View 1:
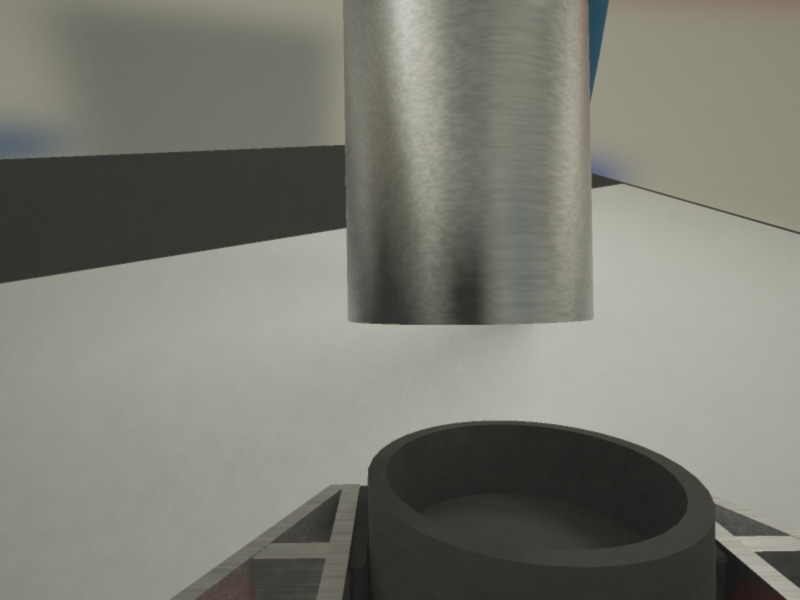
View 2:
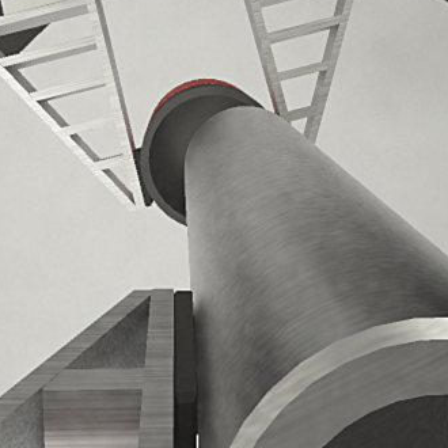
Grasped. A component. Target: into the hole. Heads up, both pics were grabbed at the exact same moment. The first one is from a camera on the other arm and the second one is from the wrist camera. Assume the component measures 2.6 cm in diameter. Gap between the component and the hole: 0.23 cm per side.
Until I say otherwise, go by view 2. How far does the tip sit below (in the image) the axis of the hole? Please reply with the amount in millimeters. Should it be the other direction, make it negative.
-1.4
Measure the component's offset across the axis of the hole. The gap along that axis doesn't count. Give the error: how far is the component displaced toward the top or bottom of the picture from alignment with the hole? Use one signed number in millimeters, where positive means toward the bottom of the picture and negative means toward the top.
-1.4 mm
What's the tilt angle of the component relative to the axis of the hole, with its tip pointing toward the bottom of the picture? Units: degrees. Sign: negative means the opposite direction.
-1
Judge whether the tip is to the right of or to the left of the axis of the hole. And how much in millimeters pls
right, 5.9 mm
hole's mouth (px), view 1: [522, 467]
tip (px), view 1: [465, 318]
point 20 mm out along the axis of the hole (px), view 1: [519, 287]
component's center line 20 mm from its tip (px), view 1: [462, 138]
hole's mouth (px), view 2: [212, 158]
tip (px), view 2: [246, 167]
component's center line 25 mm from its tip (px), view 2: [264, 203]
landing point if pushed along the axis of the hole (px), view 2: [237, 152]
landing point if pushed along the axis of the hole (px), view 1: [468, 468]
